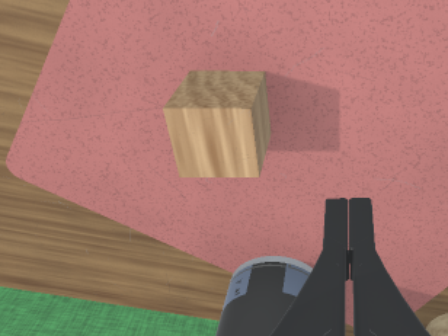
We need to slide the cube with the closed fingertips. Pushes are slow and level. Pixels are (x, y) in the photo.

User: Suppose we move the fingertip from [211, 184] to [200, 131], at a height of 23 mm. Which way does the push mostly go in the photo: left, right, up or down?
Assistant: up

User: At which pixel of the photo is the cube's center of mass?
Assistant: [223, 122]

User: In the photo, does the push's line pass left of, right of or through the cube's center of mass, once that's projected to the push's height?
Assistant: Left of it

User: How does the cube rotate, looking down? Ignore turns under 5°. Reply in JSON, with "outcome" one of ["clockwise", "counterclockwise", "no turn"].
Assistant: {"outcome": "clockwise"}
